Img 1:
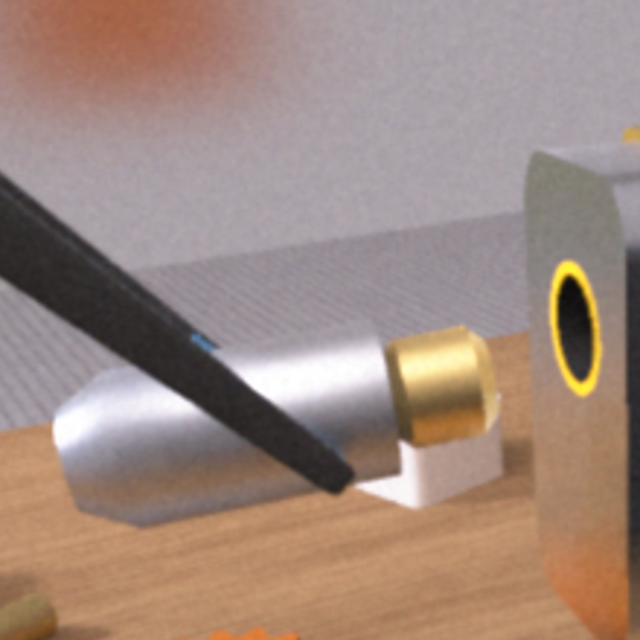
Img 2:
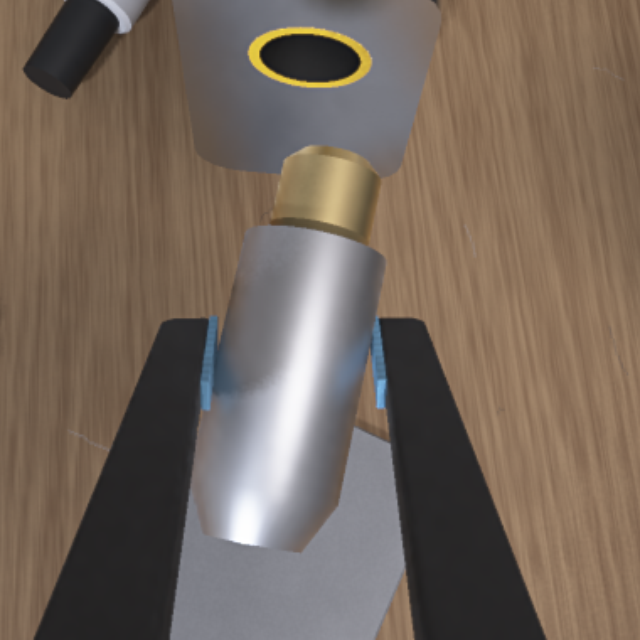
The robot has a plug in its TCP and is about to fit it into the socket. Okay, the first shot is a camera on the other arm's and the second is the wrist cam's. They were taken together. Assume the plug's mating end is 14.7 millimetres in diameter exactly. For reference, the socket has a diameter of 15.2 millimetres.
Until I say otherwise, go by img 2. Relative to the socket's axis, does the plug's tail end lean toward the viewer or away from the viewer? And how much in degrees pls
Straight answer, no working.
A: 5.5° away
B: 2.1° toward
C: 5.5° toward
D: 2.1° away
A

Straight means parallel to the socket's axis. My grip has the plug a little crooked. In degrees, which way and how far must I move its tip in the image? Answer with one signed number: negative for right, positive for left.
7.7°

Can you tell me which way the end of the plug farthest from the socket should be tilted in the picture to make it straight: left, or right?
Right

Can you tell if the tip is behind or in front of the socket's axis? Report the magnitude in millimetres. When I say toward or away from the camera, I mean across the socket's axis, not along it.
3.6 mm behind
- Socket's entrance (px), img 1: (574,328)
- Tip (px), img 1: (489,377)
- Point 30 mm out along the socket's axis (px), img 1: (363,358)
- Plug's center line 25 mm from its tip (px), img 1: (304,414)
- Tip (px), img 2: (335,158)
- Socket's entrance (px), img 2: (310,59)
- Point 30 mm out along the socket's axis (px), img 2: (294,248)
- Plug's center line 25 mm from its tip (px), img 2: (300,322)
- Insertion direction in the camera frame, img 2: [0.04, -0.94, 0.35]
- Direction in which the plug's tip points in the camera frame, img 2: [0.18, -0.95, 0.27]
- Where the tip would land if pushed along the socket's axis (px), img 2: (341,73)
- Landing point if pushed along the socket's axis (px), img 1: (588,363)
